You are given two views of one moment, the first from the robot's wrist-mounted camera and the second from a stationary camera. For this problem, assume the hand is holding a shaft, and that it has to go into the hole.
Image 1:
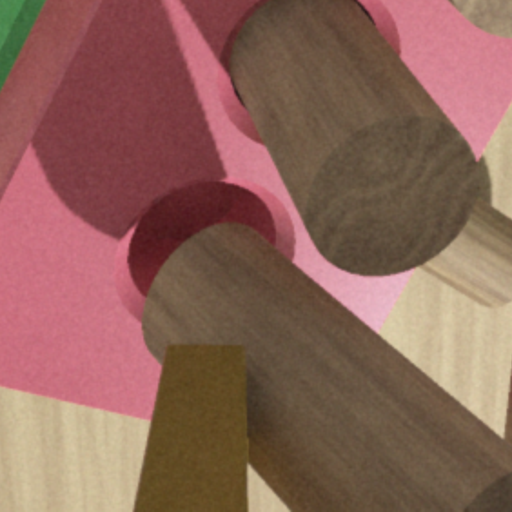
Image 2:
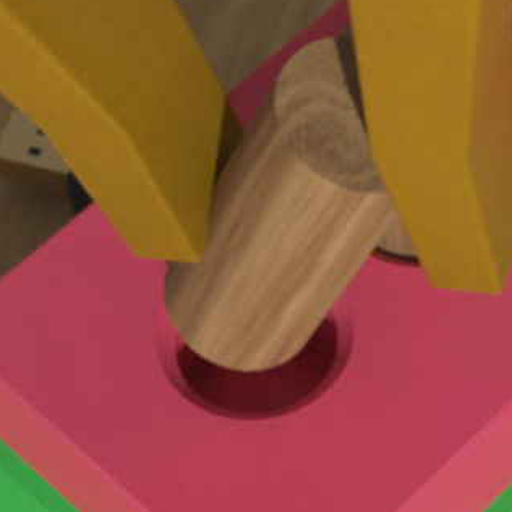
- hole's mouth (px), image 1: (206, 258)
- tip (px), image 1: (207, 294)
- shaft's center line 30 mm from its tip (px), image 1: (407, 488)
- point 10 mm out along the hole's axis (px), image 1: (227, 320)
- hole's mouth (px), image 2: (255, 333)
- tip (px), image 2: (240, 297)
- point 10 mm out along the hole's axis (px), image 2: (247, 282)
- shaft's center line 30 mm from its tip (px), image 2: (330, 160)
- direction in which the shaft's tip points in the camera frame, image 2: [-0.35, 0.49, 0.80]
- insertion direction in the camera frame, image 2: [0.01, 0.59, 0.81]
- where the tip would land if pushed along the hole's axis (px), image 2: (244, 328)
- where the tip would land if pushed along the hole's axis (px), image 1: (195, 258)
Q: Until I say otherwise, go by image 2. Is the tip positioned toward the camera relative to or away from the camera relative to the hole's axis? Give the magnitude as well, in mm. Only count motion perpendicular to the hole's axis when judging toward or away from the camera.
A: away, 0.8 mm
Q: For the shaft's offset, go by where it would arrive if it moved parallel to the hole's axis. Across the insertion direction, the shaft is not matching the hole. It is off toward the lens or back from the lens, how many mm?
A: Back from the lens, 0.8 mm.
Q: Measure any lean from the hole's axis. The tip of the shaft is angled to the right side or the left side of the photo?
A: It is angled to the left side.
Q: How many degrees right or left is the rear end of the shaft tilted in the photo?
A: 20.1° right.
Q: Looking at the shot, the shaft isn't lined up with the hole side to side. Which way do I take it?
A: Right
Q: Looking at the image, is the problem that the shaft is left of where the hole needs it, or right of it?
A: It's left of it.
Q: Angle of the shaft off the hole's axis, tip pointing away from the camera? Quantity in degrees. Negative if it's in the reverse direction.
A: 8.2
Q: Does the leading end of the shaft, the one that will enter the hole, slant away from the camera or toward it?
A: away
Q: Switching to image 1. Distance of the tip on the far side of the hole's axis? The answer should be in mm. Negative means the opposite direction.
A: -0.6
